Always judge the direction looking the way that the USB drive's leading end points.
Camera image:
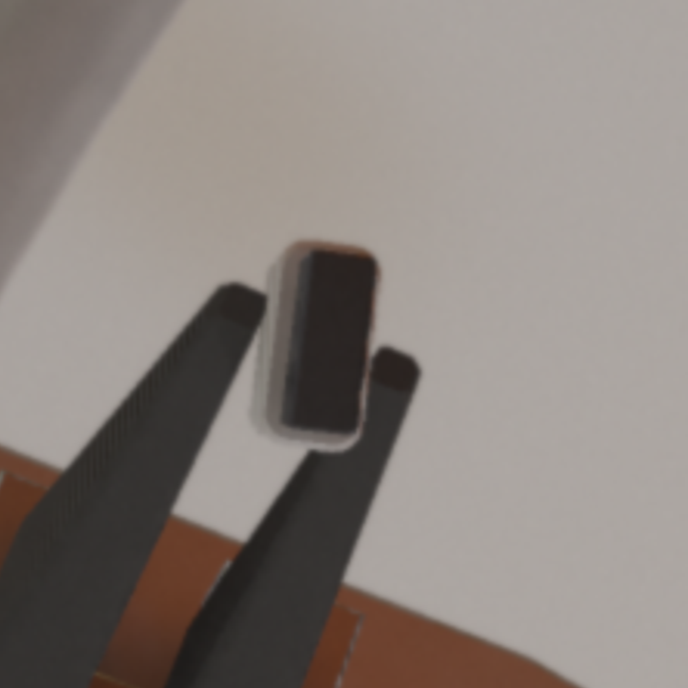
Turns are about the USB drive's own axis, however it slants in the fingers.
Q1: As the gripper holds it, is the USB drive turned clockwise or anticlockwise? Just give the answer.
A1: clockwise

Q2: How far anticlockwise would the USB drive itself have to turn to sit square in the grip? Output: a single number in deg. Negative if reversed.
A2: 16
